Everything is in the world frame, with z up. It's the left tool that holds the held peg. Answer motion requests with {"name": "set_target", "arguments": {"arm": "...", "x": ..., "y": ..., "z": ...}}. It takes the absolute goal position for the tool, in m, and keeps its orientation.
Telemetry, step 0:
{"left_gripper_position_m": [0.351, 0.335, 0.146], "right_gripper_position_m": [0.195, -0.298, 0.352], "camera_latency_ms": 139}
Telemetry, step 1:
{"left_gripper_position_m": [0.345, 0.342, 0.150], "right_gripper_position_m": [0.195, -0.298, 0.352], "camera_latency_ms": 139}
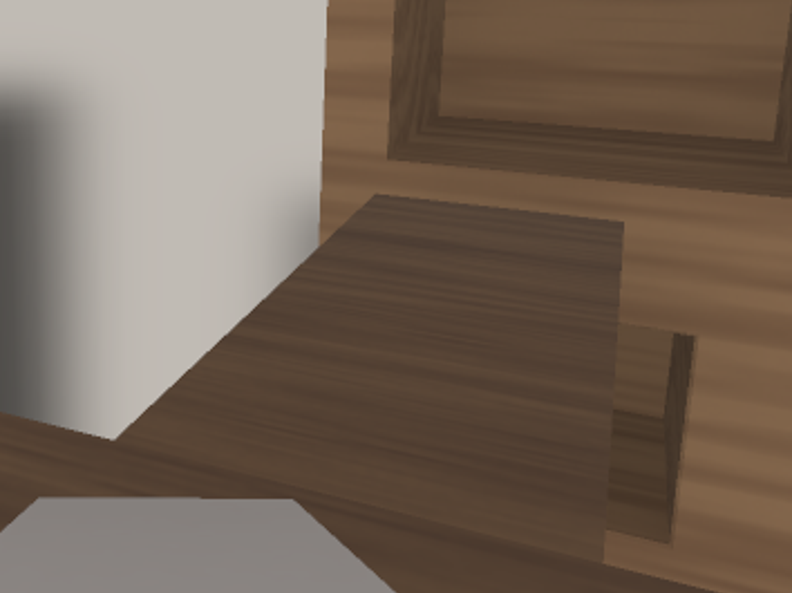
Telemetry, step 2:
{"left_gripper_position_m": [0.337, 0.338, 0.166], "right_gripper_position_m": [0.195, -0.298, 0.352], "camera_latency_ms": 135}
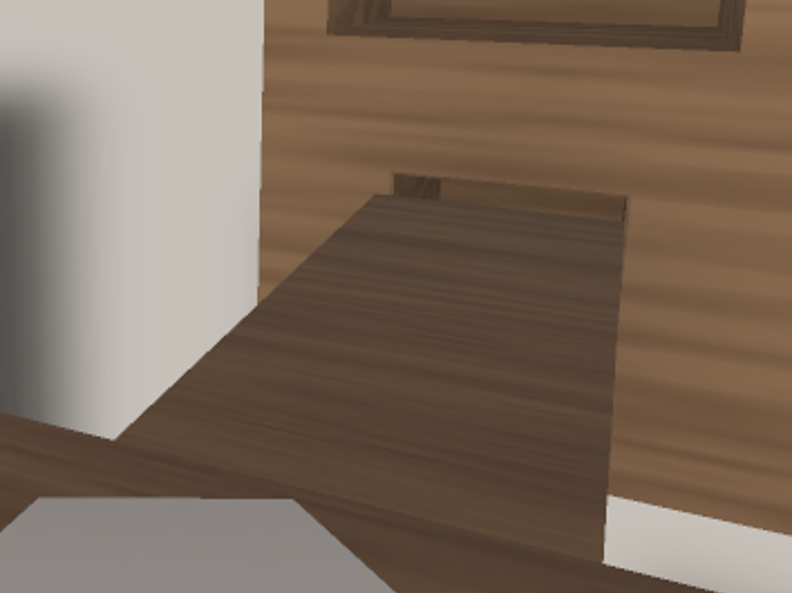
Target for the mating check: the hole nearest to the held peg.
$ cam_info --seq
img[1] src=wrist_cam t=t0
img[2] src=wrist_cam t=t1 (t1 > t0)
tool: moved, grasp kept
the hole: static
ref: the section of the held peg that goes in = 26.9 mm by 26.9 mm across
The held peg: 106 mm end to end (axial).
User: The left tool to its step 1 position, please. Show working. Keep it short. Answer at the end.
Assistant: Now at [0.337, 0.338, 0.166]
Move by [0.008, 0.004, -0.016]
x: 0.337 + 0.008 = 0.345
y: 0.338 + 0.004 = 0.342
z: 0.166 - 0.016 = 0.150
=> {"name": "set_target", "arguments": {"arm": "left", "x": 0.345, "y": 0.342, "z": 0.150}}
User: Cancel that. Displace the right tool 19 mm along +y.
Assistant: {"name": "set_target", "arguments": {"arm": "right", "x": 0.195, "y": -0.279, "z": 0.352}}
